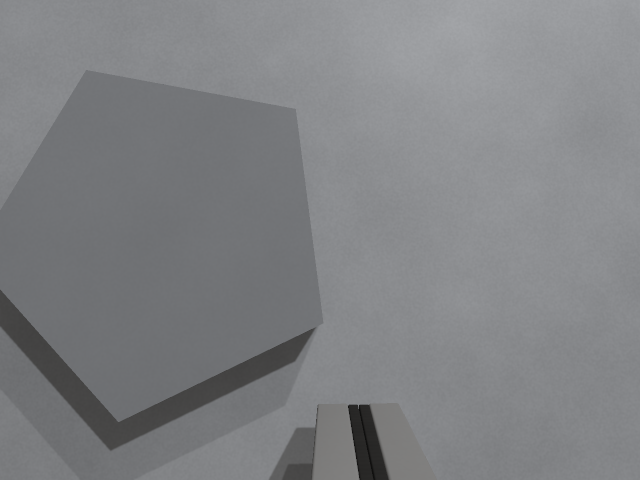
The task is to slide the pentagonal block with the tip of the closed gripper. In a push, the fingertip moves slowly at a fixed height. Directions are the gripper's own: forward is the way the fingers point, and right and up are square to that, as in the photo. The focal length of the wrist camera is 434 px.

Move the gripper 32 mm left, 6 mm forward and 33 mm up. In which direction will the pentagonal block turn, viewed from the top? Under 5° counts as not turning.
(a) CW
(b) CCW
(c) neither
c

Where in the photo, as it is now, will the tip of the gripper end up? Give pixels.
[224, 303]

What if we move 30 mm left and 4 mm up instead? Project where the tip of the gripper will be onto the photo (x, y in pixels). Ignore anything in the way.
[233, 427]
